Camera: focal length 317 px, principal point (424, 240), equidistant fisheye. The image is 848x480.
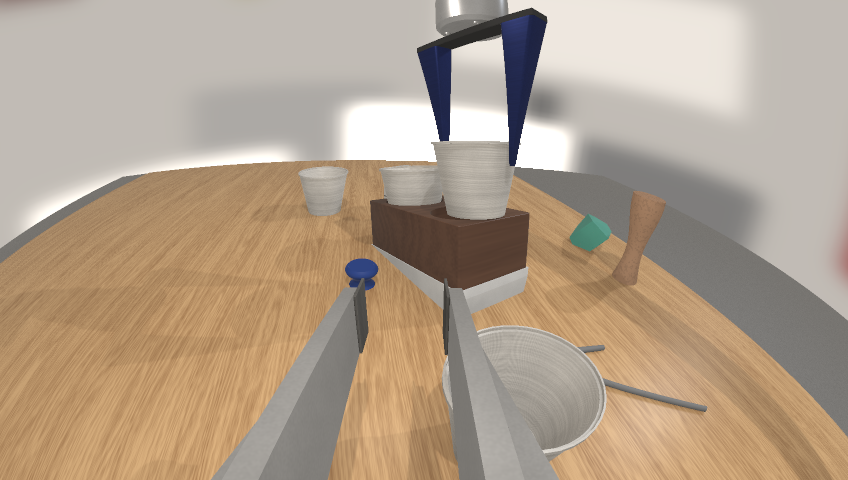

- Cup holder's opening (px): (465, 212)
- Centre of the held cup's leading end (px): (475, 213)
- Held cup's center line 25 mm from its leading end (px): (476, 183)
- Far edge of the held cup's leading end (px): (475, 207)
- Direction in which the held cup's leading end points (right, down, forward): [0.02, 0.96, 0.28]
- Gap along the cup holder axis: 1 mm
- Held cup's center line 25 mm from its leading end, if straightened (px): (476, 183)
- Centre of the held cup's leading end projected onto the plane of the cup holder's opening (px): (475, 214)
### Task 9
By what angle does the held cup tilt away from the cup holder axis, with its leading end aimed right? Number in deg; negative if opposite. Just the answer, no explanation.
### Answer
0.0
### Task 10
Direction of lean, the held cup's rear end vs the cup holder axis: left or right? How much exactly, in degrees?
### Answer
0.0°
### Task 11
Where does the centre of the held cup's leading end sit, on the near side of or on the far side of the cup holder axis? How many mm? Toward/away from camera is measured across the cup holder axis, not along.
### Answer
Hard to tell from this view: probably between 19 mm to the near side and 0 mm. I'd look again from closer, or from another side.
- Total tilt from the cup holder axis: 0.0°
